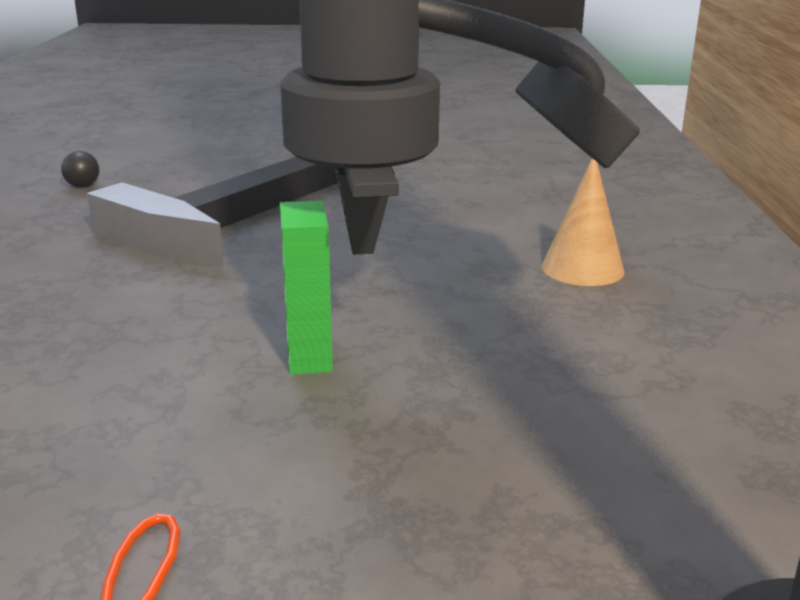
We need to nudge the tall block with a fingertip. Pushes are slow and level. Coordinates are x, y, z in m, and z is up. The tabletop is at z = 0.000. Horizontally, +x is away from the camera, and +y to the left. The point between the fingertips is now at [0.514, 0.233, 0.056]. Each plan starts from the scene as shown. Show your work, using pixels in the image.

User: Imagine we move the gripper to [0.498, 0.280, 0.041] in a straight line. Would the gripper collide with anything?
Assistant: Path of the gripper's tip: [362, 252] to [264, 293]
Height above the table: 0.056 m to 0.041 m
After 0.010 m, a finger hits the tall block at [322, 206].
Answer: Yes.

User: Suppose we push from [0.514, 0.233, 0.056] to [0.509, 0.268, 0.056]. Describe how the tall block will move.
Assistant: Center of mass: [306, 287]
Path: [362, 252] to [288, 256]
The push is 0.056 m up, and the edge of the base is 0.011 m past the center of mass.
Tipping takes table friction over about 0.2, and most tables have more.
Answer: It starts to tip over.
